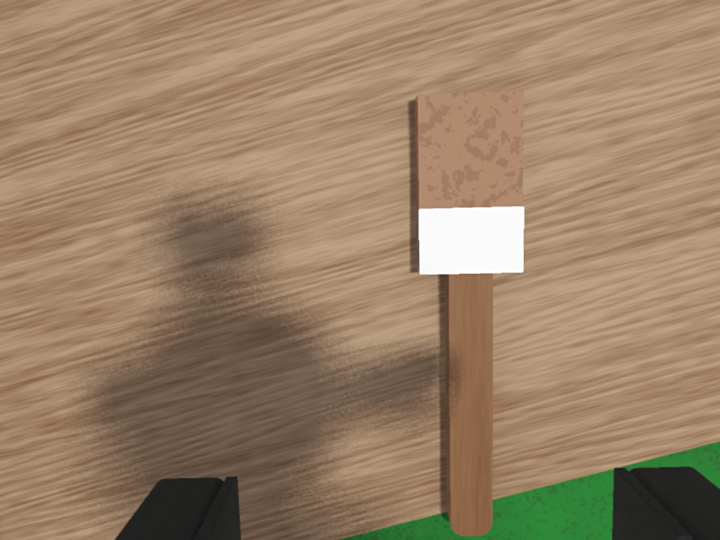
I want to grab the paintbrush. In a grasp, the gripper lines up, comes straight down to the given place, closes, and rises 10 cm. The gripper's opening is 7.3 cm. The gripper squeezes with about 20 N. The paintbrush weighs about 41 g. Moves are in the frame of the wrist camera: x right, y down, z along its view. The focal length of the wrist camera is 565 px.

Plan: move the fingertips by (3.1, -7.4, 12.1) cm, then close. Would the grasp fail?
No

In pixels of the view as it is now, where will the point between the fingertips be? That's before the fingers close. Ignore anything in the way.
(467, 203)

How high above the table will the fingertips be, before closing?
0.6 cm

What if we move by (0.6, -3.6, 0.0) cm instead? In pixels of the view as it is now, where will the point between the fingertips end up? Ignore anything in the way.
(457, 324)

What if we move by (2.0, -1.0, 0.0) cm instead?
(527, 459)

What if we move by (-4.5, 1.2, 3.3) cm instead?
(234, 502)

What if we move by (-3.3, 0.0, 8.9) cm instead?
(304, 402)
